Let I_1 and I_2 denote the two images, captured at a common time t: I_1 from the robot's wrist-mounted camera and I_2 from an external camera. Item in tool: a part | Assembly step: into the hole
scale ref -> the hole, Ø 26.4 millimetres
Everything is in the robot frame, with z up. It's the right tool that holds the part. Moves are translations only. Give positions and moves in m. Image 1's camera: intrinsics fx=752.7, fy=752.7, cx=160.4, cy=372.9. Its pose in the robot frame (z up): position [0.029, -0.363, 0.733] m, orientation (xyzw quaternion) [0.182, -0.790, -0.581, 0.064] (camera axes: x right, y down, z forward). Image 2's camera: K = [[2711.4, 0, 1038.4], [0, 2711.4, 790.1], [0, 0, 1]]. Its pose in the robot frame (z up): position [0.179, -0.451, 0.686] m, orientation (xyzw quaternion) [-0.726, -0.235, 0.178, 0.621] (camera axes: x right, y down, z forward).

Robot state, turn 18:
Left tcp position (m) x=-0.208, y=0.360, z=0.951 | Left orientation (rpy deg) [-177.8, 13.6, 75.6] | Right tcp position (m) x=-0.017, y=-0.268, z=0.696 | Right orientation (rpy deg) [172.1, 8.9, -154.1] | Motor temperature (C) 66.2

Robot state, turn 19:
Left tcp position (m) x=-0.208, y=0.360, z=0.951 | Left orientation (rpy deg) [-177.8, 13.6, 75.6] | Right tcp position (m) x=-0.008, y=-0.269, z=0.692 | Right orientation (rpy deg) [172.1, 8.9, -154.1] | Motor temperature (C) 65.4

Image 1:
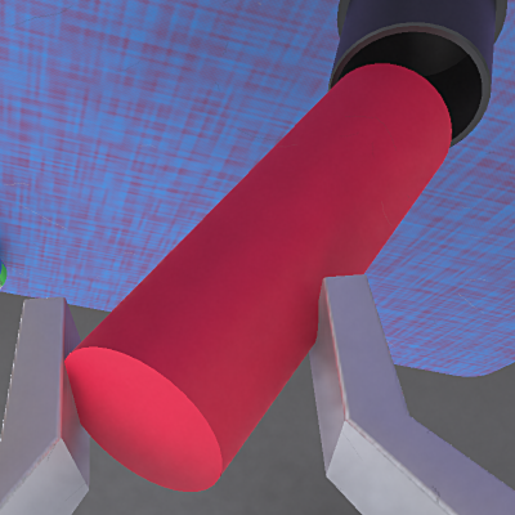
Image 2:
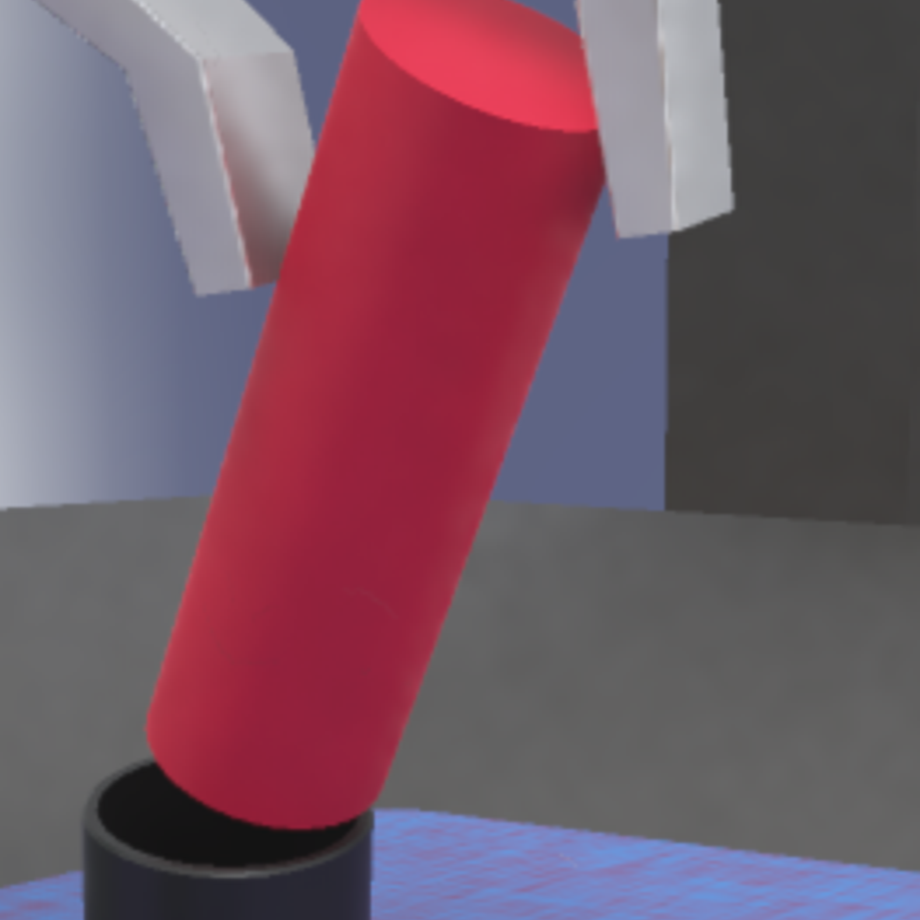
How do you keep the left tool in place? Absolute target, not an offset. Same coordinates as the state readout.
x=-0.208, y=0.360, z=0.951
